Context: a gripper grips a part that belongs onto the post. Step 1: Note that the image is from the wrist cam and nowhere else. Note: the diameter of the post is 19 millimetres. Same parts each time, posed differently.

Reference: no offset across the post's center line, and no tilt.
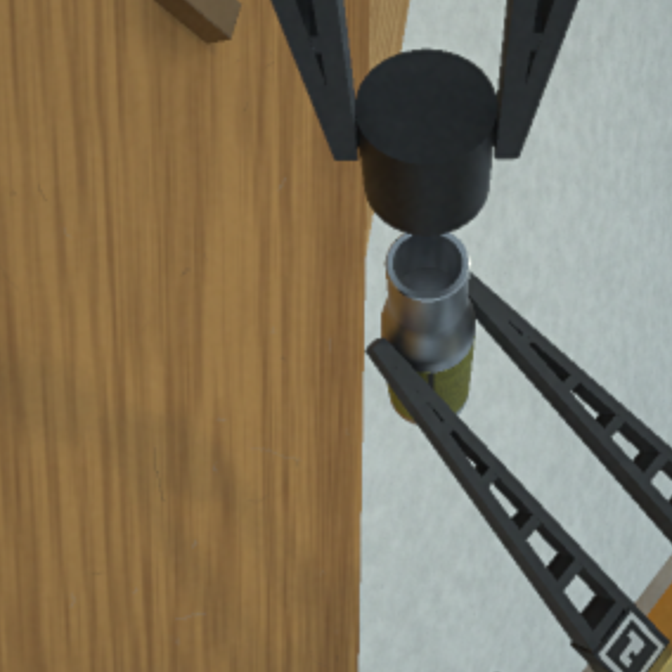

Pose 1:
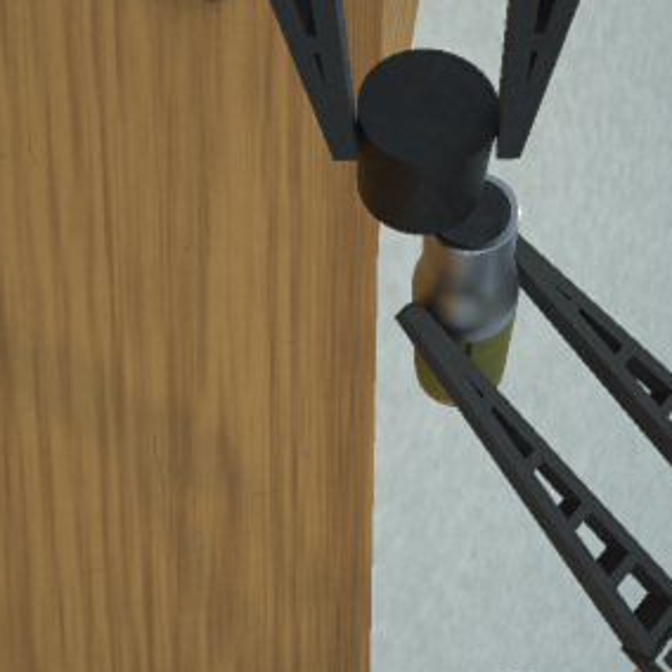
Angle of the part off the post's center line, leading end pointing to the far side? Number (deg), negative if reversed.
1
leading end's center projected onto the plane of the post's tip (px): (419, 194)

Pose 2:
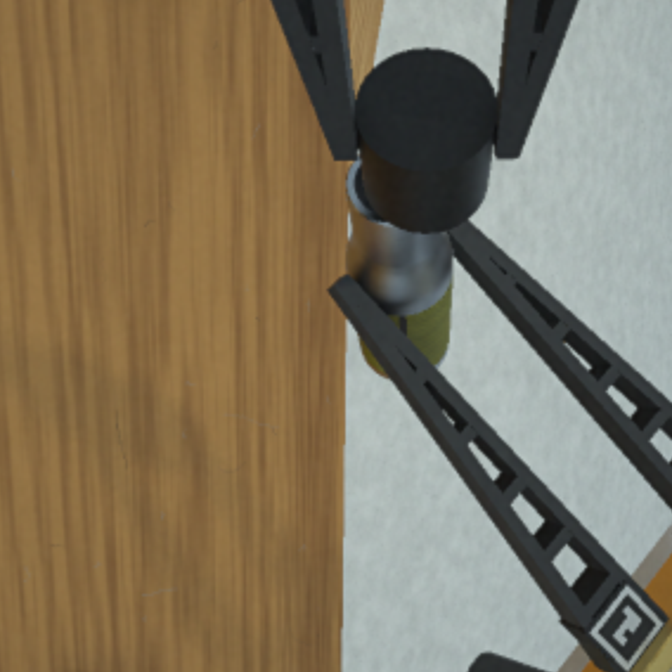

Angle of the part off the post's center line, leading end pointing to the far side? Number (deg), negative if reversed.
3
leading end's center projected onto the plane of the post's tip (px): (425, 182)

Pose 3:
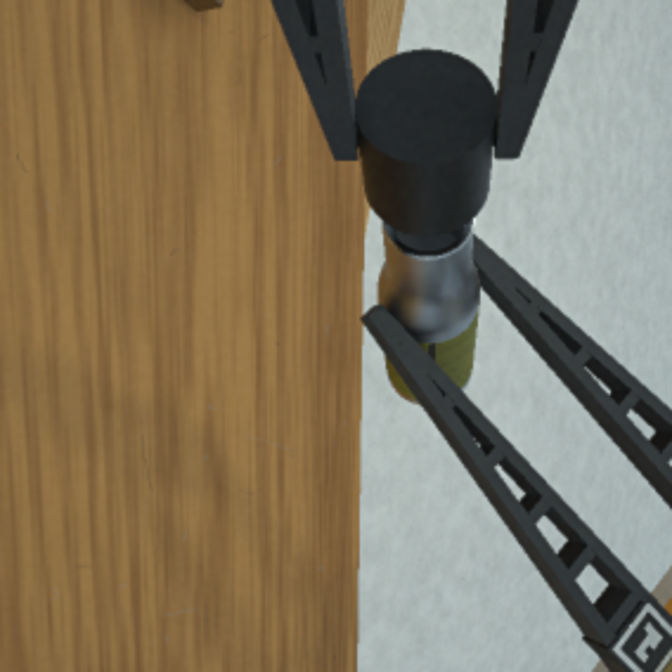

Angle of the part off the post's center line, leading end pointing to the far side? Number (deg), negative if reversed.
0
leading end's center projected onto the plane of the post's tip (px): (427, 217)
